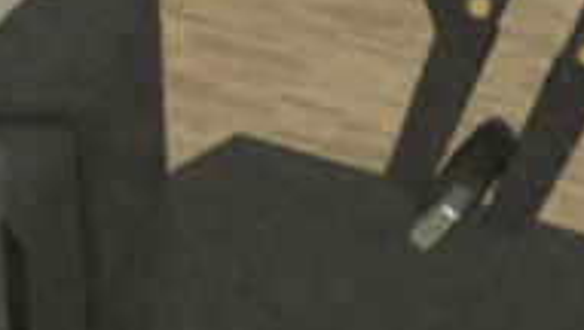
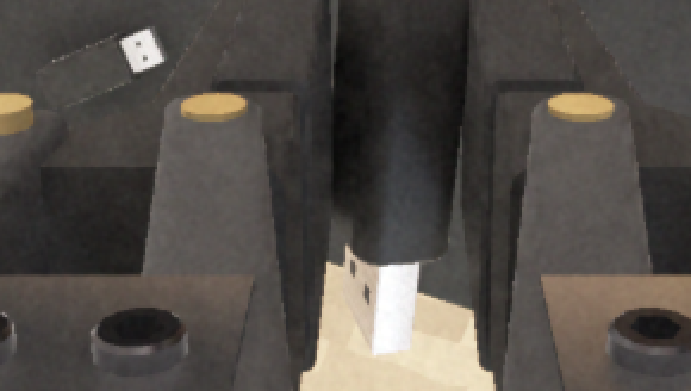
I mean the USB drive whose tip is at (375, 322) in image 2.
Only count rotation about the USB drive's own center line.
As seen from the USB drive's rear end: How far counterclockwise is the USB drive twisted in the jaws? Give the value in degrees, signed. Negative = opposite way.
18
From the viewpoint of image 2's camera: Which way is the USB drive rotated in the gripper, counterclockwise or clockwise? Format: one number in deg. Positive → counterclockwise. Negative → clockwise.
18
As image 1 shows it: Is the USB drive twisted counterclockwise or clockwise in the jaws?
Clockwise
